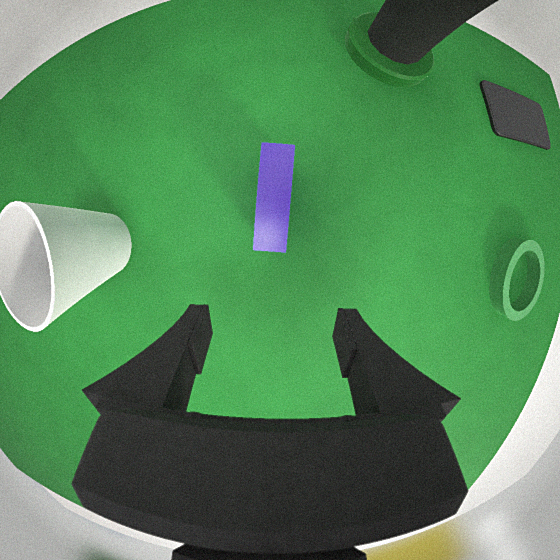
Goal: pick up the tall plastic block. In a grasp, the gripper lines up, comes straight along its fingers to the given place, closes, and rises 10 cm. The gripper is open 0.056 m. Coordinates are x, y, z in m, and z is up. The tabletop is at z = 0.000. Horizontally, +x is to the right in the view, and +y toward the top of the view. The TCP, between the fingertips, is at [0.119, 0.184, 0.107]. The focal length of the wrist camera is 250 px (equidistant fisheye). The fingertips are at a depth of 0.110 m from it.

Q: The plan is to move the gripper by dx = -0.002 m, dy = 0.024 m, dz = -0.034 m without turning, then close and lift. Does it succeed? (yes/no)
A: no

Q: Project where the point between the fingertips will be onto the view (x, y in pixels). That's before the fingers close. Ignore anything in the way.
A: [269, 254]
